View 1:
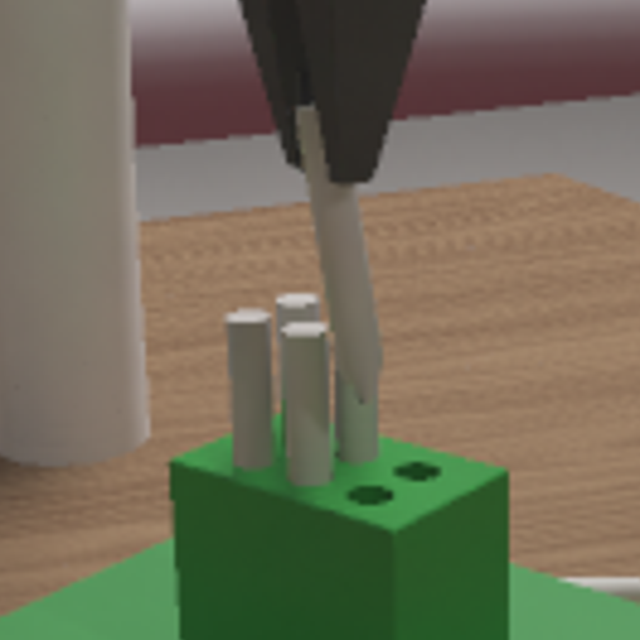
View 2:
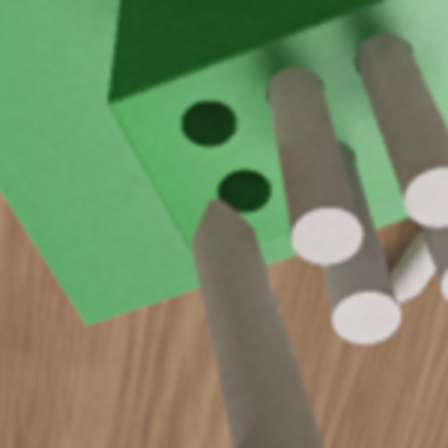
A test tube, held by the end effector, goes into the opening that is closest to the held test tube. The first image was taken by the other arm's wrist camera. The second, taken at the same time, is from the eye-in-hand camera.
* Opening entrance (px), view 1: (369, 495)
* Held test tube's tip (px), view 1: (366, 403)
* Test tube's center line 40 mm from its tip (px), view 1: (334, 203)
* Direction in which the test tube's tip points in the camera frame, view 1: [0.19, 0.95, 0.23]
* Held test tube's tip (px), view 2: (213, 204)
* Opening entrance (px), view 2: (209, 123)
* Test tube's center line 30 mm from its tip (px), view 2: (257, 370)
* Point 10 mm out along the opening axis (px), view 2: (211, 163)
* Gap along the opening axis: 20 mm
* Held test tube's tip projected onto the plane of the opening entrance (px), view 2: (209, 122)
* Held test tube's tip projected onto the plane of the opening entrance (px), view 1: (368, 495)
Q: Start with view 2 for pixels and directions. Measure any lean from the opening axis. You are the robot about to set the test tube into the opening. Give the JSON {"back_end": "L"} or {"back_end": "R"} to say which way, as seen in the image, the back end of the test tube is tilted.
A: {"back_end": "R"}
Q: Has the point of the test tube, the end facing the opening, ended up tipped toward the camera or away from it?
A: Away from it
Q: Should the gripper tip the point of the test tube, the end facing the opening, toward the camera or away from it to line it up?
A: Toward the camera
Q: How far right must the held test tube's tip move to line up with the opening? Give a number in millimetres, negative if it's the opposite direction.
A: 0
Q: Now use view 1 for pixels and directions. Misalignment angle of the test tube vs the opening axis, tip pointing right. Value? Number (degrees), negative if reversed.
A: +7
